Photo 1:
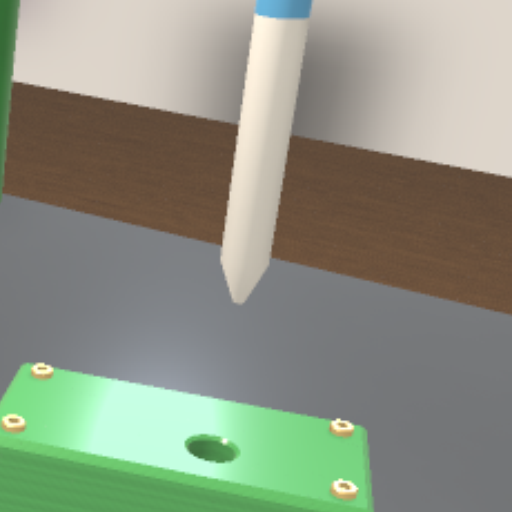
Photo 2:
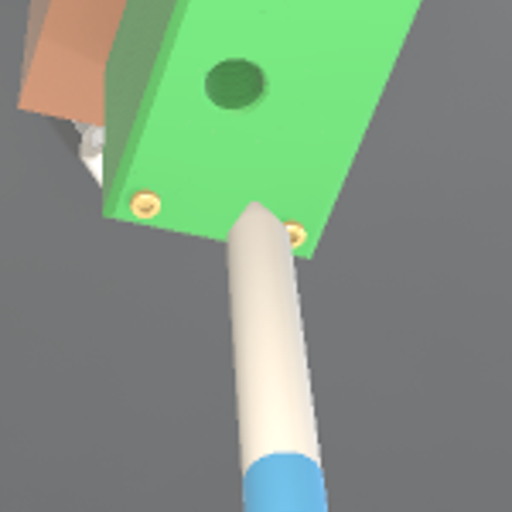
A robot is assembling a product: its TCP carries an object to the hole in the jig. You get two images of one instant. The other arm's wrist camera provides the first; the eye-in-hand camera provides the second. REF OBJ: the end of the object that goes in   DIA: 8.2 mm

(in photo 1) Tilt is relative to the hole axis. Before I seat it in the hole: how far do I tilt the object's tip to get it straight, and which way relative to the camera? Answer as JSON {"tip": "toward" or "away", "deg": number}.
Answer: {"tip": "toward", "deg": 2}
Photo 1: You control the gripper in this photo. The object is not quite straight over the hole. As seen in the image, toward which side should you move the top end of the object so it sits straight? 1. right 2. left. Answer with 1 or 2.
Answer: 1
